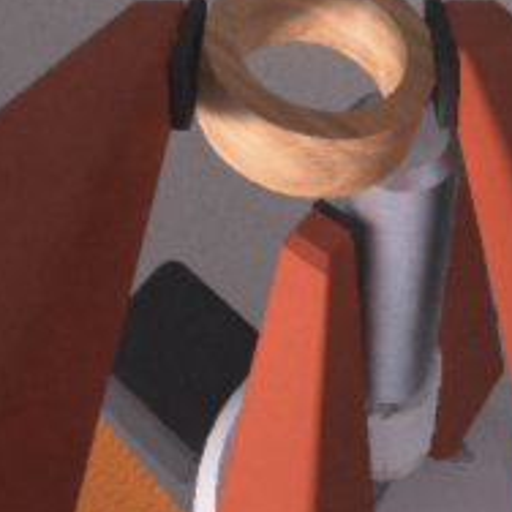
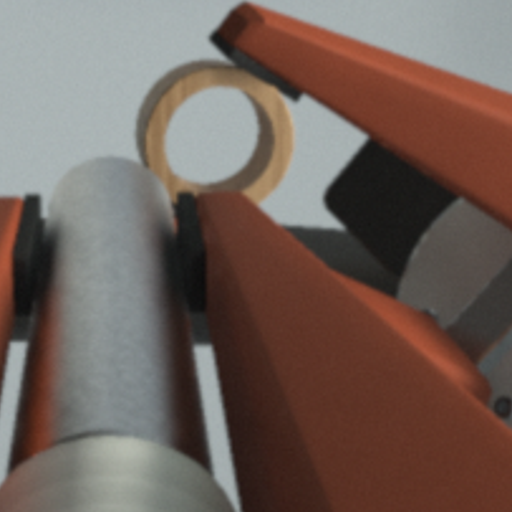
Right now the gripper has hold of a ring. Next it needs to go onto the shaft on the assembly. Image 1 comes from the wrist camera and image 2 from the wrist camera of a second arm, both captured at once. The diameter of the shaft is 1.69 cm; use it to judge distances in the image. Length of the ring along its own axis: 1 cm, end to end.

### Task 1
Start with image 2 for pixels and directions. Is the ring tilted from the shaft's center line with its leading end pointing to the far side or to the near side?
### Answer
Near side
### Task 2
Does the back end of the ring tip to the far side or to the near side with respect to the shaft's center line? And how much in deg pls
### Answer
Far side, 7°
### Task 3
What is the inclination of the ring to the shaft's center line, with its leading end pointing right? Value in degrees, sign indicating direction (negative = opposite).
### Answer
8
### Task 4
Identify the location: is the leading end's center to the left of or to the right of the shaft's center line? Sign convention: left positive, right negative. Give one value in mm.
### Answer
-17.7
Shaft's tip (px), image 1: [400, 128]
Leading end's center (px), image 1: [306, 102]
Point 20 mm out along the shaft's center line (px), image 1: [408, 24]
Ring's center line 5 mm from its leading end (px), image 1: [315, 71]
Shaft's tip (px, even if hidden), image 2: [110, 209]
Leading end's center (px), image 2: [220, 142]
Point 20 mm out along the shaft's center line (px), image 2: [110, 158]
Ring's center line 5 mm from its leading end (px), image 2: [213, 136]
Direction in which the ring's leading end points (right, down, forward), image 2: [0.12, 0.14, -0.98]
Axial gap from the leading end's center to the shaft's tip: 21.6 mm
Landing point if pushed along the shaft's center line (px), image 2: [237, 194]
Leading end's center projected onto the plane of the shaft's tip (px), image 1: [309, 215]
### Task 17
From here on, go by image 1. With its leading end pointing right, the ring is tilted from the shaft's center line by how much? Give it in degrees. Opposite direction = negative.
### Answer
-11
